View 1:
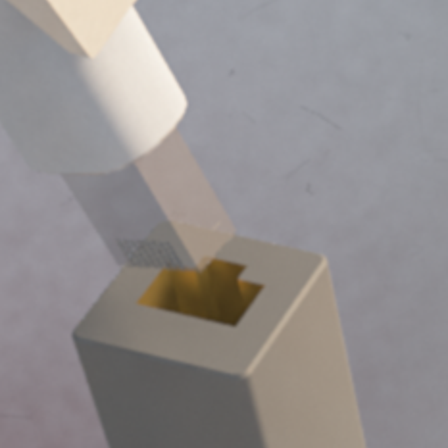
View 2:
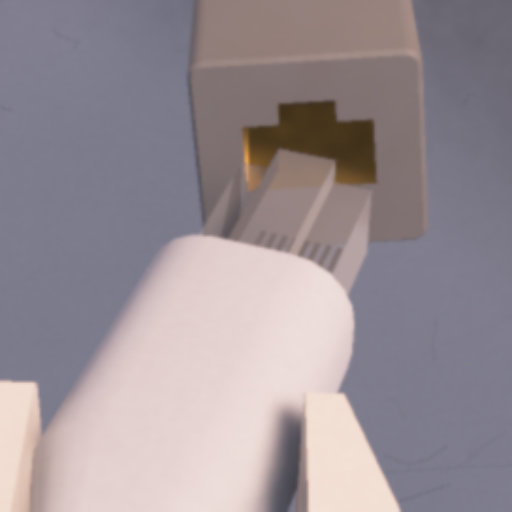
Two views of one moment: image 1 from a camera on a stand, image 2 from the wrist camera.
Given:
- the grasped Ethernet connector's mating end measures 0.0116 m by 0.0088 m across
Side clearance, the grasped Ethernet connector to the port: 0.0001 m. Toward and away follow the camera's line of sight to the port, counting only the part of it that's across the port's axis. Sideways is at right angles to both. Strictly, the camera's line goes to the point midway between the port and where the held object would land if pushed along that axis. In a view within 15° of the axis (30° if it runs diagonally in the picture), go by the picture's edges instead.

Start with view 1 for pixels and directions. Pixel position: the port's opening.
(200,294)
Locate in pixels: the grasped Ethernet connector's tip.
(178,250)
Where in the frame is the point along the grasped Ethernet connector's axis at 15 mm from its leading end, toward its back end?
(108,135)
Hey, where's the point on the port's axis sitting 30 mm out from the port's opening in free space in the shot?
(140,69)
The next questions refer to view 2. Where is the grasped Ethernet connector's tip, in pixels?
(305,205)
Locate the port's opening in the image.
(310,155)
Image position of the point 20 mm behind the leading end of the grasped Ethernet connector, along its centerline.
(231,348)
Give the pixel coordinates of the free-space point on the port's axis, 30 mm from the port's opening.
(319,367)
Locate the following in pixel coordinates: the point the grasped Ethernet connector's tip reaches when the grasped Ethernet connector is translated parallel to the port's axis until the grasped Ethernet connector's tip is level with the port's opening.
(303,163)
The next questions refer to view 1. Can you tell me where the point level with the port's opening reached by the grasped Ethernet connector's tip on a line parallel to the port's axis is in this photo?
(191,298)
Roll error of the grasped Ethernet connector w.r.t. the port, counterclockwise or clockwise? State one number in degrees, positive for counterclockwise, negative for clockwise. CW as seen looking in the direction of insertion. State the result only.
-6
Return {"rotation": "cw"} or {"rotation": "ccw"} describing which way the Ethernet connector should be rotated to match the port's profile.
{"rotation": "ccw"}
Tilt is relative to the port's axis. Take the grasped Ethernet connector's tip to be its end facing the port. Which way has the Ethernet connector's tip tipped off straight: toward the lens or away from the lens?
Toward the lens, by 11°.
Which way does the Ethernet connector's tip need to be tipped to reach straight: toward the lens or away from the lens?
Away from the lens, by 11°.
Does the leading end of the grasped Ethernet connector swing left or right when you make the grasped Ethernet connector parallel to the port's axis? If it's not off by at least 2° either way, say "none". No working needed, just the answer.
Left
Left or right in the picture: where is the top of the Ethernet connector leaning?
Left
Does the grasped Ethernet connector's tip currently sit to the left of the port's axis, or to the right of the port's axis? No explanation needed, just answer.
Left
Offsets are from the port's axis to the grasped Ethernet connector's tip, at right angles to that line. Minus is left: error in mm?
-1.0 mm
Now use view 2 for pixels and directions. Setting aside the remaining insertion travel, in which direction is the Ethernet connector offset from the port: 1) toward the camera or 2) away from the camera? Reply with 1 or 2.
2
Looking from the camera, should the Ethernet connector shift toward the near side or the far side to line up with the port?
Near side
